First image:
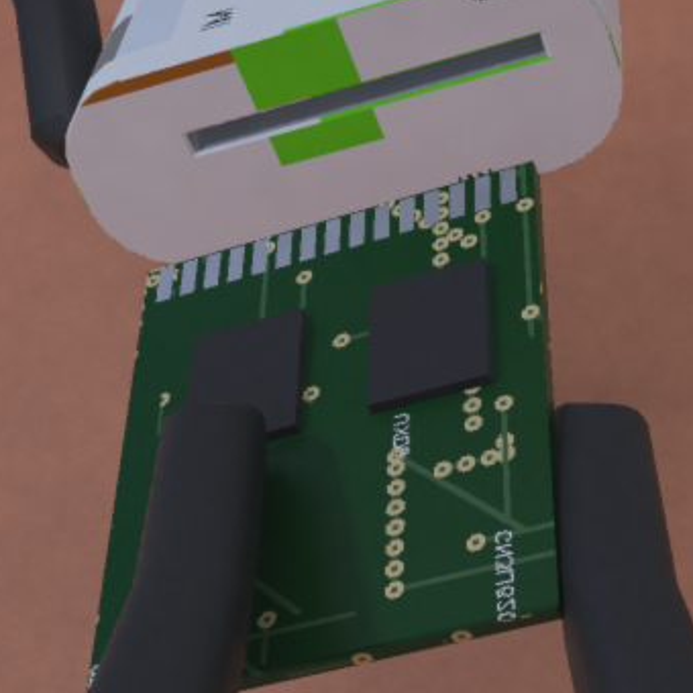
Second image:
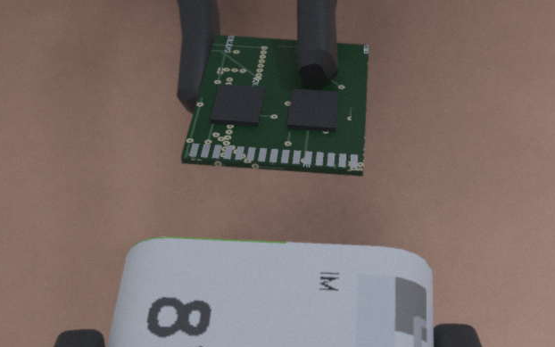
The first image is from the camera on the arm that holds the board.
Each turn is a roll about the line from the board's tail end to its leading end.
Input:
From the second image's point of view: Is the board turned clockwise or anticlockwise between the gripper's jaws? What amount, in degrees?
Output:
Clockwise, 22 deg

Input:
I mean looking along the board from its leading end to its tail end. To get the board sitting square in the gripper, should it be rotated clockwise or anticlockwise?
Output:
Anticlockwise
